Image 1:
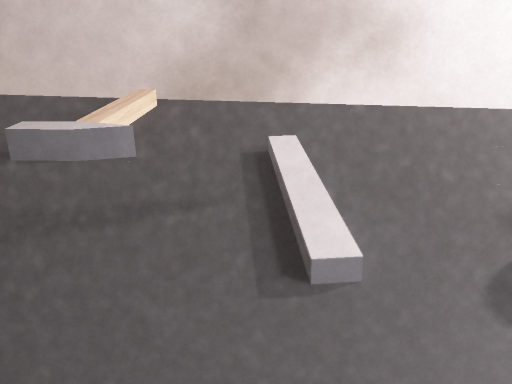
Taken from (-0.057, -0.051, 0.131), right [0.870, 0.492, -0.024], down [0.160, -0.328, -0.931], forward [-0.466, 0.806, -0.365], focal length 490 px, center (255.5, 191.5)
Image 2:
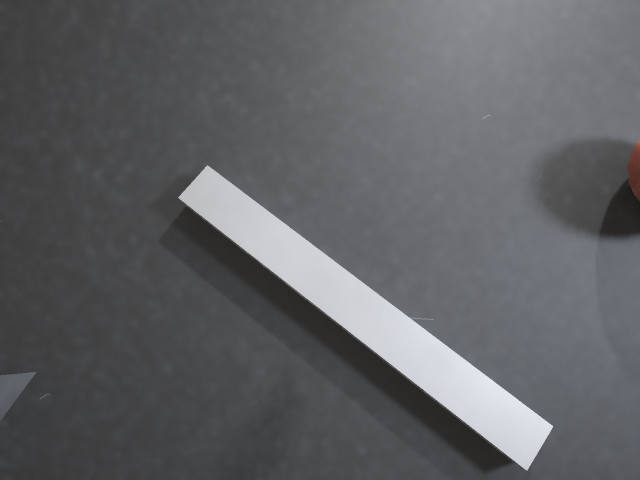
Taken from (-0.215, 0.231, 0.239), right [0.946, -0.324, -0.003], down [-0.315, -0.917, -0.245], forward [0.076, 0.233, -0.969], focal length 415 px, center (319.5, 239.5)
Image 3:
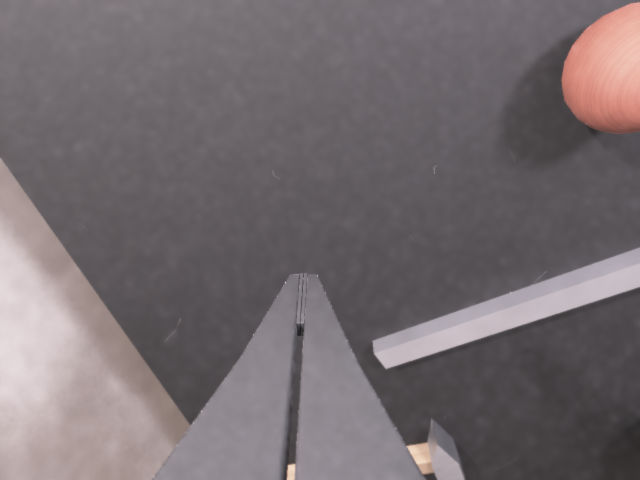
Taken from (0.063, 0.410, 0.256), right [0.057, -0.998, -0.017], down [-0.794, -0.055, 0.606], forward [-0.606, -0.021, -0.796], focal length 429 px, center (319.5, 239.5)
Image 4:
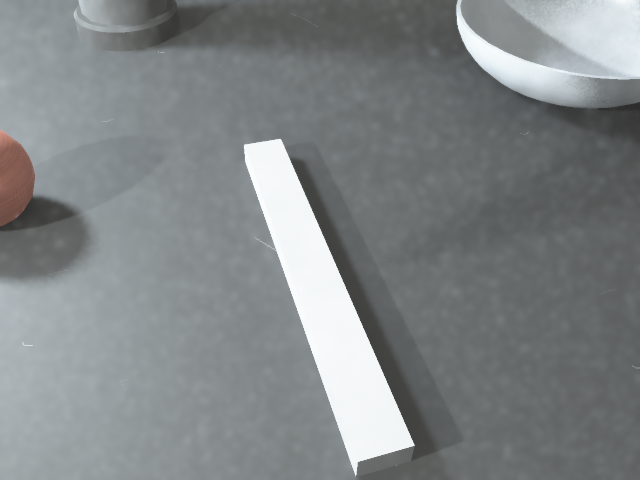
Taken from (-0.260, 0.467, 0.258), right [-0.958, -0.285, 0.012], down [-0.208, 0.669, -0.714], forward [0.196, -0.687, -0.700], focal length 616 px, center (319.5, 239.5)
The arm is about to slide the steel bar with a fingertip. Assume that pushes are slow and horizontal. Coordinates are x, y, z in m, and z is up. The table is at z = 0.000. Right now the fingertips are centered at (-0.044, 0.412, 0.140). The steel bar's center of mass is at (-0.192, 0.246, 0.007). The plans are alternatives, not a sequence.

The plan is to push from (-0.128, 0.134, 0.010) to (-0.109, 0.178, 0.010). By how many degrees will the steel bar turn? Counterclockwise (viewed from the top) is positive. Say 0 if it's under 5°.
12

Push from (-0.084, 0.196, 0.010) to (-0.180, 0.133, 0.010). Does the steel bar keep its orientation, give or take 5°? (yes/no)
no

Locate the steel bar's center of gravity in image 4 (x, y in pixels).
(309, 270)

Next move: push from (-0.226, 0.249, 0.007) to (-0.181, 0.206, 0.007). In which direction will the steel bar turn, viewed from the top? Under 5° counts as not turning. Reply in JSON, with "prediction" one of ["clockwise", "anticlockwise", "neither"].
{"prediction": "neither"}

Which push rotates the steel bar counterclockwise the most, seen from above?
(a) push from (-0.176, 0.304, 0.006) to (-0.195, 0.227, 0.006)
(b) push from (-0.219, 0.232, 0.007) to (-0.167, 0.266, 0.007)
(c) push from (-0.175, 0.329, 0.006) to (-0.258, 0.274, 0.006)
(c)

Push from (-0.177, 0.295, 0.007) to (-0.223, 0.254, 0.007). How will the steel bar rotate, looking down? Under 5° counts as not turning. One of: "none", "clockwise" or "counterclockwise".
counterclockwise

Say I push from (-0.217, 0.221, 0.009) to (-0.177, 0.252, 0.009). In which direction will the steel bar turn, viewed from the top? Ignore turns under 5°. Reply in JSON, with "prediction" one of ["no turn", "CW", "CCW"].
{"prediction": "CCW"}

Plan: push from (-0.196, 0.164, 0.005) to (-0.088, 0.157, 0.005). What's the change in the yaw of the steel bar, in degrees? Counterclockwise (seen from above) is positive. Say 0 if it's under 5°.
15
